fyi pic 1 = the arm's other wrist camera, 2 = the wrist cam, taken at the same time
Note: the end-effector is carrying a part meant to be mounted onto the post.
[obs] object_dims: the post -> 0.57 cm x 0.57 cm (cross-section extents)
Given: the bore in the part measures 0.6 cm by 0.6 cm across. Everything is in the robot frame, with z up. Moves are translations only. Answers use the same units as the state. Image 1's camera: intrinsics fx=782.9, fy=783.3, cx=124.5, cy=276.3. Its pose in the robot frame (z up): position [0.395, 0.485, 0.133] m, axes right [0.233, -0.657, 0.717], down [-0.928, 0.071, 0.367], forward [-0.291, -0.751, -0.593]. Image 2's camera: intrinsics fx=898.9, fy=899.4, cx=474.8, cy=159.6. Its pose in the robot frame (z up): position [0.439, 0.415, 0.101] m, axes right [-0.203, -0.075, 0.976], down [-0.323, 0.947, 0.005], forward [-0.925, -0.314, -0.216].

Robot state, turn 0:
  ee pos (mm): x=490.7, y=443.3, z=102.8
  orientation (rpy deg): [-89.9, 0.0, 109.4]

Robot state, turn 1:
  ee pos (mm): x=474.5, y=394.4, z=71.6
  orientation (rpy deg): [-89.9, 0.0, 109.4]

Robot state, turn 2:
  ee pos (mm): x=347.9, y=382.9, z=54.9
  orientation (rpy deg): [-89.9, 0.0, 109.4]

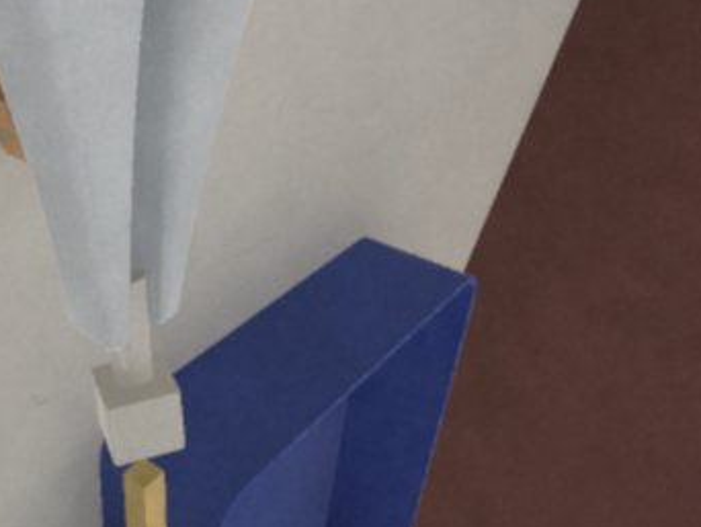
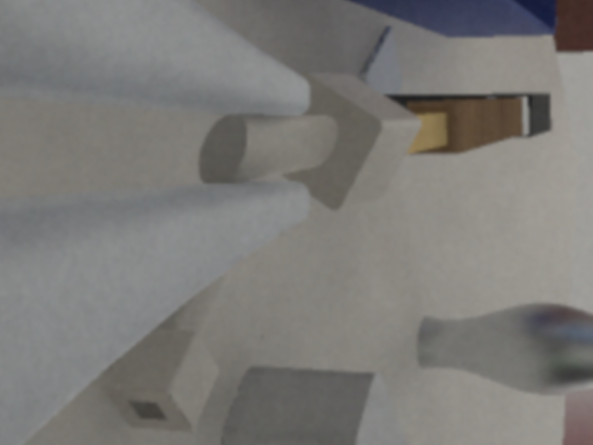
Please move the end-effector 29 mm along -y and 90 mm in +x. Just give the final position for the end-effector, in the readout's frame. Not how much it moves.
x=437.9, y=353.9, z=54.9
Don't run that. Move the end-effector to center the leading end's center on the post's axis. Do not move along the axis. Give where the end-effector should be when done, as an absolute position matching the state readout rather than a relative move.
x=347.8, y=383.1, z=55.3
